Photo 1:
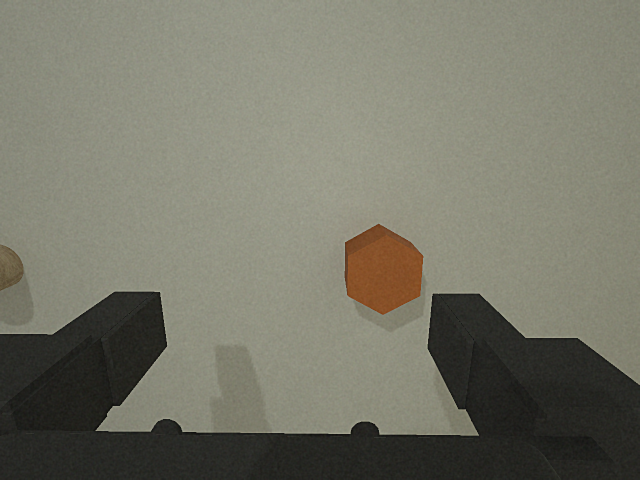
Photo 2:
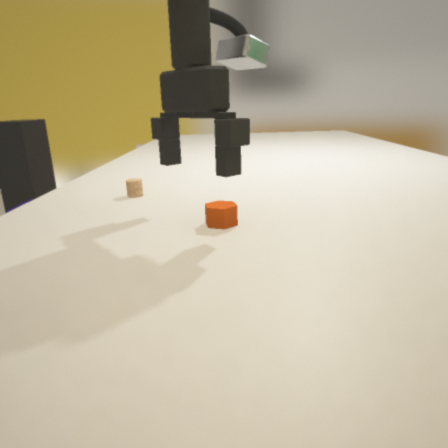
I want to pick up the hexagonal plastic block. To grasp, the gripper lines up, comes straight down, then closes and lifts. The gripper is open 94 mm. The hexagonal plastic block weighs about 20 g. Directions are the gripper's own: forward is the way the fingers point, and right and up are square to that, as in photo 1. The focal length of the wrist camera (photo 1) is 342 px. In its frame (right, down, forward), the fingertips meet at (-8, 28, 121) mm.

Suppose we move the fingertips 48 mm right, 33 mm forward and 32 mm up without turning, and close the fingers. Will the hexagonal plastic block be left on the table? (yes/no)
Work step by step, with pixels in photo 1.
Open fingertips: (304, 214) and (528, 215)
Their height above the table: 25 mm
Way in: clear.
Between the pads: nothing. They close 3 mm short of it.
Answer: yes

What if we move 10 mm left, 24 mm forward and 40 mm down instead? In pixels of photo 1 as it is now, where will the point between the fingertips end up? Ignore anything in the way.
(280, 373)

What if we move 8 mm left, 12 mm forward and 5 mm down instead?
(278, 315)

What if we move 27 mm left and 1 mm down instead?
(221, 322)

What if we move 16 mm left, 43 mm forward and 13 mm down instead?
(271, 300)
